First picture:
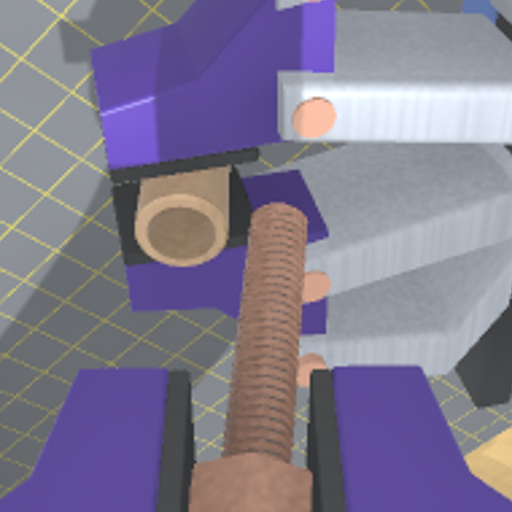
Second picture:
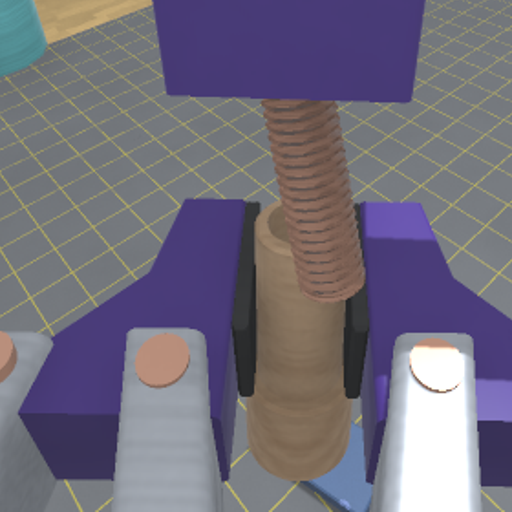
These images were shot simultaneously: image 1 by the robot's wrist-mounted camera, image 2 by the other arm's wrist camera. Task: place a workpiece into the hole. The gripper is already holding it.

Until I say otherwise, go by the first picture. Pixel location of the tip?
x=279, y=220
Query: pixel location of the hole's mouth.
x=181, y=233
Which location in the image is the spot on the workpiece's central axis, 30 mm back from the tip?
x=251, y=510
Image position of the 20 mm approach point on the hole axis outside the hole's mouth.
x=168, y=381
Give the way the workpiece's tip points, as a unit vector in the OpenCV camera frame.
[0.08, -0.74, 0.67]
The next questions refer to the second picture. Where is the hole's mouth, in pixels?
x=302, y=221
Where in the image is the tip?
x=332, y=281
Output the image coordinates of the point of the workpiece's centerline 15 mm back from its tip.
x=303, y=123
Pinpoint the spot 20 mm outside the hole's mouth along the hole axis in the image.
x=305, y=40
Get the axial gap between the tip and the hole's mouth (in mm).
1.6 mm
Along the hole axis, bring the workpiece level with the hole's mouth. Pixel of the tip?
x=331, y=296
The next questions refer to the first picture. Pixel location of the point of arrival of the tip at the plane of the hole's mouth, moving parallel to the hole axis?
x=278, y=211
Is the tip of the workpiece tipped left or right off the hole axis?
Right
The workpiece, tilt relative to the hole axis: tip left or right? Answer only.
Right
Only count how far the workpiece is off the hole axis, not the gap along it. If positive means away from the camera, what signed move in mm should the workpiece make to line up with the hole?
+3.3 mm
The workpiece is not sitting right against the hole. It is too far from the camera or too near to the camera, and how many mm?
Too near to the camera, by 3.3 mm.
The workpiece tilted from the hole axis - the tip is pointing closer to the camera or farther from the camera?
Closer
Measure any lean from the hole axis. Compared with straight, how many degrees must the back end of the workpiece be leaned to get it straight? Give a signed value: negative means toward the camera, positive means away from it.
-11°
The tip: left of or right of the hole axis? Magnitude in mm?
Right, 10.1 mm
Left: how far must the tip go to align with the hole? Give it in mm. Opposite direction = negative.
10.1
